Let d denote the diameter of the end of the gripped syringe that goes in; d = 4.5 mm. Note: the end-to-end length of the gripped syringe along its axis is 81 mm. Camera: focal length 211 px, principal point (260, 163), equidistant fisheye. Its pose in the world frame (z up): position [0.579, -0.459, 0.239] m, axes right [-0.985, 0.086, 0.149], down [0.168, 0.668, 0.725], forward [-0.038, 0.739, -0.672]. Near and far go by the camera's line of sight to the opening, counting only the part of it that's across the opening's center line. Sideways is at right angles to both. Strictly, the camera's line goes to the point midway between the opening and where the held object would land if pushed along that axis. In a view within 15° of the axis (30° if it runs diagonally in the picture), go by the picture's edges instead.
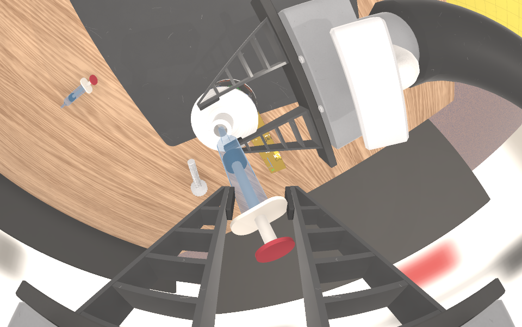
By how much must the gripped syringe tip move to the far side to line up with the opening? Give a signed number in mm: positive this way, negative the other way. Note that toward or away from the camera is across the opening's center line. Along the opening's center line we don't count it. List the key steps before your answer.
Tip at (221, 129), opening at (220, 130)
Gap along the axis ≈ 1.2 mm
Pushed straight in, it lands at (221, 128)
Its miss has a component of 2.3 px to the near side
Scale that way ≈ 1.53 px/mm
Offset = 2.3 / 1.53 = 1.5 mm
Answer: 1.5

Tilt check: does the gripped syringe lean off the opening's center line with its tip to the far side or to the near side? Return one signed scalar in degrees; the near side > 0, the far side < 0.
3

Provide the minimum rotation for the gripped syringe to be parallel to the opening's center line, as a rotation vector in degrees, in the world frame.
[13, 17, 4]

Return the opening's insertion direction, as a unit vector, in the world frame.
[-0.08, 0.30, -0.95]

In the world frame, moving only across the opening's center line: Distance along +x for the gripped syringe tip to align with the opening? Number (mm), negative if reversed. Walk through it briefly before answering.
Move right ≈ 0.0 mm, along [-0.86, 0.46, 0.21]
Move to the far side ≈ 1.5 mm, along [0.51, 0.83, 0.22]
x: 0.0 × -0.86 + 1.5 × 0.51 = 0.8 mm
Answer: 0.8

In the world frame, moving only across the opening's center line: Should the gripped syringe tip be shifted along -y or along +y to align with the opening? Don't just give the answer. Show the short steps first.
Move right ≈ 0.0 mm, along [-0.86, 0.46, 0.21]
Move to the far side ≈ 1.5 mm, along [0.51, 0.83, 0.22]
y: 0.0 × 0.46 + 1.5 × 0.83 = 1.2 mm
Answer: +y

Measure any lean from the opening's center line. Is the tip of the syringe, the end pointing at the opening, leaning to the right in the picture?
No

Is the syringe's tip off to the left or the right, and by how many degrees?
The left, 21°
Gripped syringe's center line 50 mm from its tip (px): (246, 188)
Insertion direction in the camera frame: [-0.04, -0.50, 0.86]
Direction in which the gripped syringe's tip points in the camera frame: [-0.36, -0.62, 0.70]
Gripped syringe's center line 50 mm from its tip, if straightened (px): (205, 175)
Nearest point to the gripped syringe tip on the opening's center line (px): (220, 131)
